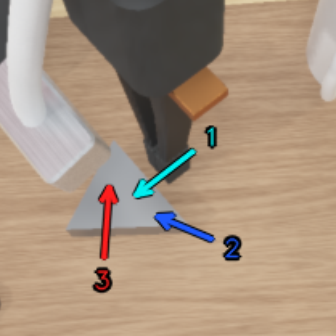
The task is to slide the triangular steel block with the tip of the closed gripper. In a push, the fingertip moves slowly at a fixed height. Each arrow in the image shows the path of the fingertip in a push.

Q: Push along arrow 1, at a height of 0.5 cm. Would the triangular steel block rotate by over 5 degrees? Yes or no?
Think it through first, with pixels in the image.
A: The push goes from (192, 151) to (136, 194).
In the image, it goes mostly left.
The center of mass is at (124, 202).
The push's line passes through the center of mass.
Pushing left, through the center of mass, slides it with almost no turn.
Answer: No
